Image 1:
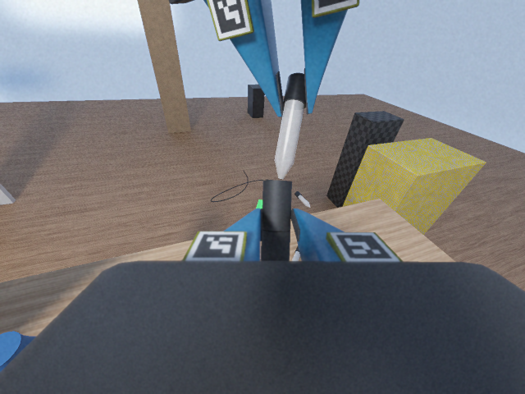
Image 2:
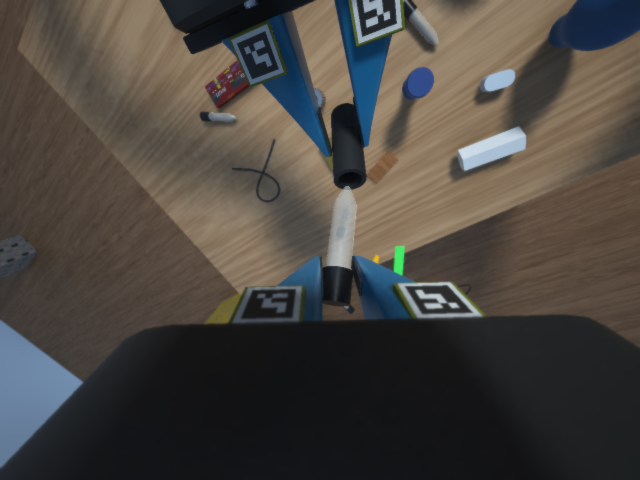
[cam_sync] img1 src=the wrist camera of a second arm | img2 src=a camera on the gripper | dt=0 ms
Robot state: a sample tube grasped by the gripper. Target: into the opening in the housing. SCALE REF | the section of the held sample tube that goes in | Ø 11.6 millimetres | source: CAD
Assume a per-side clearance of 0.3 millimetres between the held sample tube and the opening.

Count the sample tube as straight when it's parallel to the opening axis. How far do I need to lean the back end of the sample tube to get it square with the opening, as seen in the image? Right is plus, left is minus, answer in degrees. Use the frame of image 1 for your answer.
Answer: -9°
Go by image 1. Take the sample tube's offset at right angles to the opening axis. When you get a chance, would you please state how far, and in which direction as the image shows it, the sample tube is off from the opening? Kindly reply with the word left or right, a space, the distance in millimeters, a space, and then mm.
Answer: right 1.9 mm
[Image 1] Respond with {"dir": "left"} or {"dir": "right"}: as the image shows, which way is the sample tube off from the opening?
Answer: {"dir": "right"}
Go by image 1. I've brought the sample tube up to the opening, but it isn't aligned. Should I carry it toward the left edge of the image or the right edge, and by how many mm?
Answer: The left edge, 1.9 mm
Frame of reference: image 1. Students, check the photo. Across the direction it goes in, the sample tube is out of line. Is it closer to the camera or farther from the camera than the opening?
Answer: Farther
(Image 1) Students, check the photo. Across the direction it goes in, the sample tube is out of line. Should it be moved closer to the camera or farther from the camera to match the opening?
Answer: Closer
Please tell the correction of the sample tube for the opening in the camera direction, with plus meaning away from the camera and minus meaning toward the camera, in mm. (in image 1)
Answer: -3.6 mm
